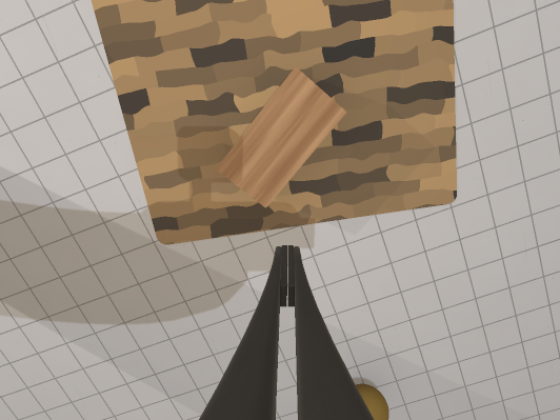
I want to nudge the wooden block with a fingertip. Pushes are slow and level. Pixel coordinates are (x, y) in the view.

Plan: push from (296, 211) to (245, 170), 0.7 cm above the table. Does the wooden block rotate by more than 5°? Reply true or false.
true
